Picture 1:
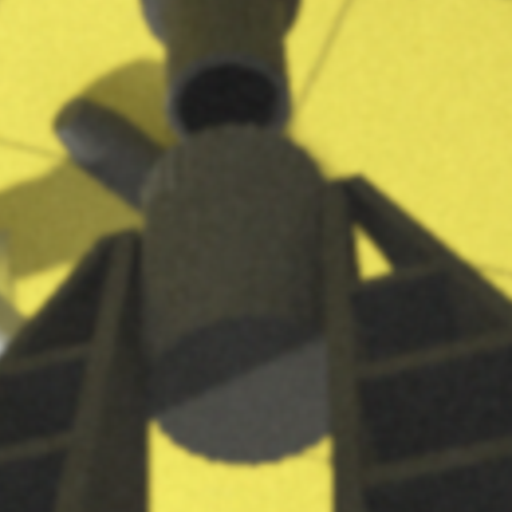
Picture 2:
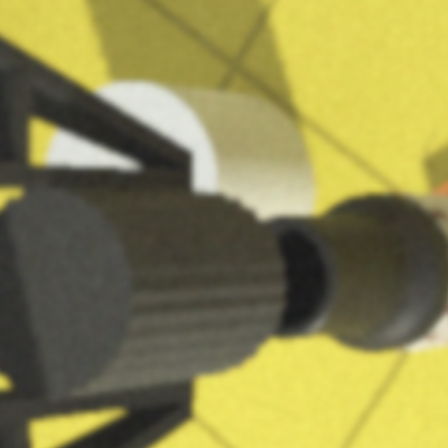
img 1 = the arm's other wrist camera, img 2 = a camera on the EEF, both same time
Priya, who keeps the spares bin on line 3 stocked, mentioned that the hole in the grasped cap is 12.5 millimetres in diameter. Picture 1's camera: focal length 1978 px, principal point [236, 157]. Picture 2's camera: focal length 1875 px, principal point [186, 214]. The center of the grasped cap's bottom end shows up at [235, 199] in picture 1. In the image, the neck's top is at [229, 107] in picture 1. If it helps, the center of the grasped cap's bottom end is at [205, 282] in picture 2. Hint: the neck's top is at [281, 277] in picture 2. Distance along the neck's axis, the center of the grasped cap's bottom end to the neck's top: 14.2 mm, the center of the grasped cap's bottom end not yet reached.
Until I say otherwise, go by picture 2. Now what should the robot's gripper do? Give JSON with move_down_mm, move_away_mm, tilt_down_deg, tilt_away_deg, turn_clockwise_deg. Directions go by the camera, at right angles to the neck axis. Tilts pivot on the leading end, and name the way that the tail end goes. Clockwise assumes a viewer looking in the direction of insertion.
{"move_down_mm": -0.1, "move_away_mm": 0.0, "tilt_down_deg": 0, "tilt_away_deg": 0, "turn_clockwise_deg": 0}
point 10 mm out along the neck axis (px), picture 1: [234, 171]
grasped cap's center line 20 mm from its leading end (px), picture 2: [78, 290]
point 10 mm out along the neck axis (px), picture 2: [228, 280]
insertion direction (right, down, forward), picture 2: [0.53, 0.00, 0.85]
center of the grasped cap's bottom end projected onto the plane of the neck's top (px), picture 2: [281, 278]
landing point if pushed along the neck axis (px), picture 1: [228, 107]
